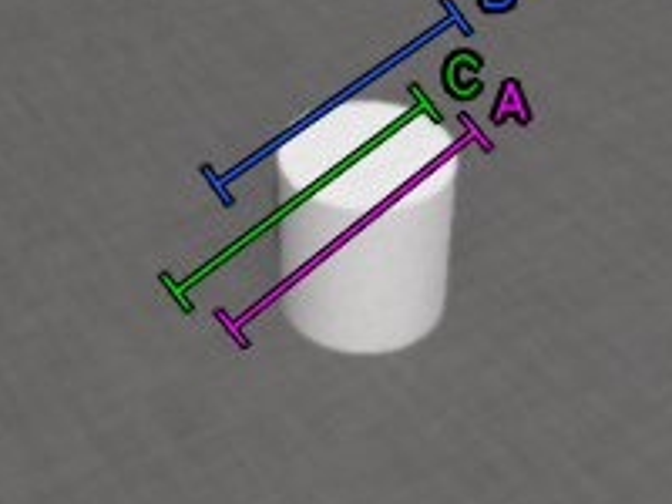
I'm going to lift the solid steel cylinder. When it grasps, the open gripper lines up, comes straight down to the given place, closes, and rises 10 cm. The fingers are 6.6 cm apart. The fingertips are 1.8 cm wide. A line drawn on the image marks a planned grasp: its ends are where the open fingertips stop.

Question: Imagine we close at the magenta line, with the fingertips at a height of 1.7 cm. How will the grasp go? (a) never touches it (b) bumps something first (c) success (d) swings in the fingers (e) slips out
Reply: c
